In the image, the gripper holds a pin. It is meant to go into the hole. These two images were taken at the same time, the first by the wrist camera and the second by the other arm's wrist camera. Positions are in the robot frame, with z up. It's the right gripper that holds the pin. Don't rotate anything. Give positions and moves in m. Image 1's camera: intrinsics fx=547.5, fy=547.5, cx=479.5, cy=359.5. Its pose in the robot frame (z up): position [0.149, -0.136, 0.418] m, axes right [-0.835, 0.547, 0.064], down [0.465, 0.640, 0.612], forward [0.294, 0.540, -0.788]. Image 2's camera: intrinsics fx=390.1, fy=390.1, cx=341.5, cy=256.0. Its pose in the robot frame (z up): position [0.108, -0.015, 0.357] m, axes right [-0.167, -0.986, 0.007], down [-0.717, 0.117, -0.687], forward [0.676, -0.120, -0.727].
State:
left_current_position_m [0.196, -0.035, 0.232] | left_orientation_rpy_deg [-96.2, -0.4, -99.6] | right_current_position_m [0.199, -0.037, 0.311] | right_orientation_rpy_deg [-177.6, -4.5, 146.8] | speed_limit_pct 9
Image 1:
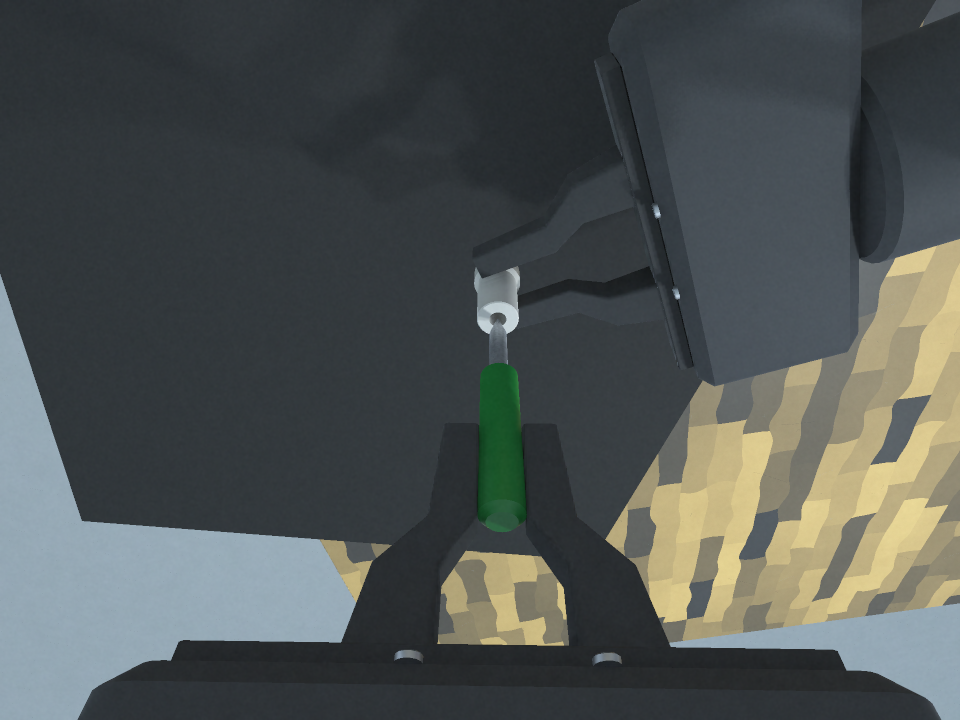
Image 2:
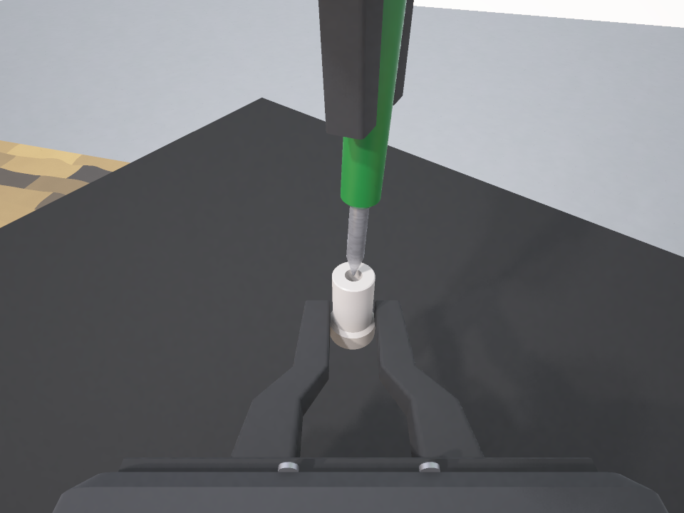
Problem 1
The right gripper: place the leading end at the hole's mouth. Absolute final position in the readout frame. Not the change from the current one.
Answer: [0.199, -0.037, 0.311]

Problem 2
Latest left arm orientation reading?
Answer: [-96.2, -0.4, -99.6]

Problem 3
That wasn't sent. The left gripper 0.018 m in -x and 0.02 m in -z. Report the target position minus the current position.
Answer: [-0.018, 0.000, -0.020]
